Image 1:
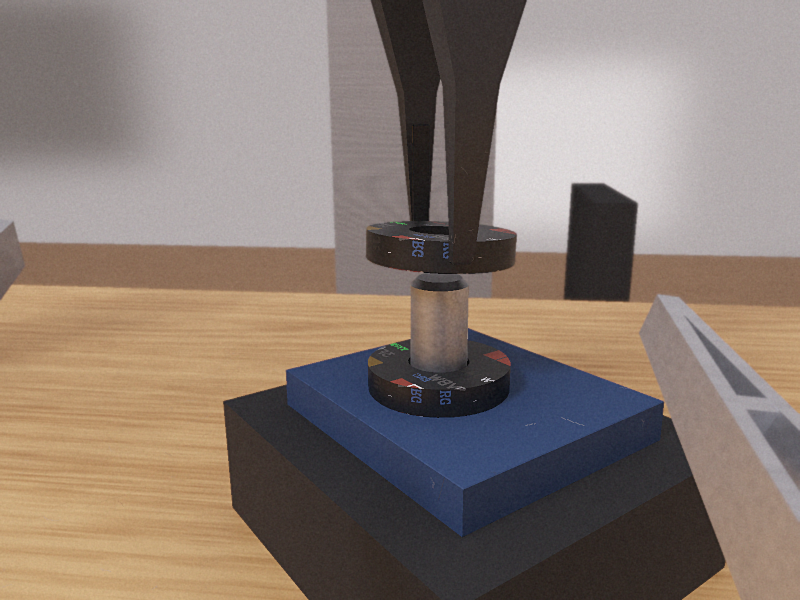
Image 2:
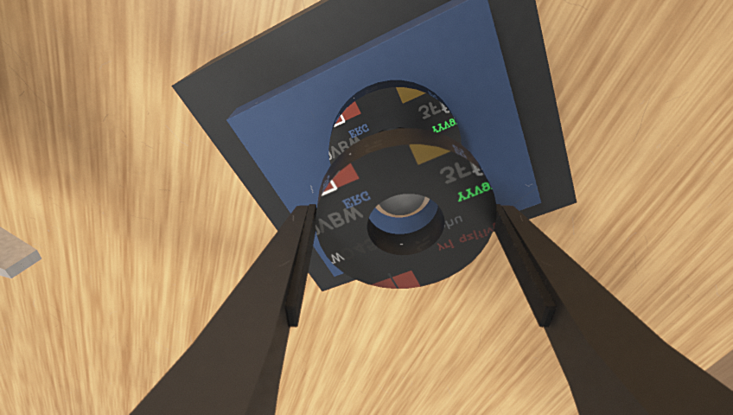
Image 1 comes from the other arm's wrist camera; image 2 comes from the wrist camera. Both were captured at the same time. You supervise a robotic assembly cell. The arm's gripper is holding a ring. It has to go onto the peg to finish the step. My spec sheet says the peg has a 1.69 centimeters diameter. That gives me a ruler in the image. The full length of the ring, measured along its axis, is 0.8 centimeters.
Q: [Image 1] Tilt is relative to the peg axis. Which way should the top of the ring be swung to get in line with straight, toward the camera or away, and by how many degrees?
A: Toward the camera, 2°
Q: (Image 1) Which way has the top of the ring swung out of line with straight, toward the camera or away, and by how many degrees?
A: Away from the camera, 2°
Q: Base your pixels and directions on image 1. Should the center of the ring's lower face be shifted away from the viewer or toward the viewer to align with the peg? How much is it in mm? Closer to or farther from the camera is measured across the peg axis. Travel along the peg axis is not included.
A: 0 mm
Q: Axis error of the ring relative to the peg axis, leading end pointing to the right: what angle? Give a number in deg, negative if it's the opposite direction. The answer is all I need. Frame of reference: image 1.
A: -2
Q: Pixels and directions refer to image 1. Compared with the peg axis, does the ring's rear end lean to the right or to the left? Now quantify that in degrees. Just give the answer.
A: Right, 2°
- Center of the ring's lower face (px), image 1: (439, 259)
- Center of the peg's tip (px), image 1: (439, 277)
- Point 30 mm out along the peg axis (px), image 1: (440, 170)
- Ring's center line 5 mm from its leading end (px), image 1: (440, 241)
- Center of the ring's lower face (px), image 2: (402, 205)
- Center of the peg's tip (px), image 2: (400, 195)
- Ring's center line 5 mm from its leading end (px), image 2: (404, 217)
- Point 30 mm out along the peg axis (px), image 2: (412, 273)
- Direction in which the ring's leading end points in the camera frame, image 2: [-0.03, -0.58, 0.82]
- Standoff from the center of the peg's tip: 5 mm
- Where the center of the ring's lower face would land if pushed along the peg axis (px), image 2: (400, 195)
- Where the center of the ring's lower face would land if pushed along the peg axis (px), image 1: (439, 277)
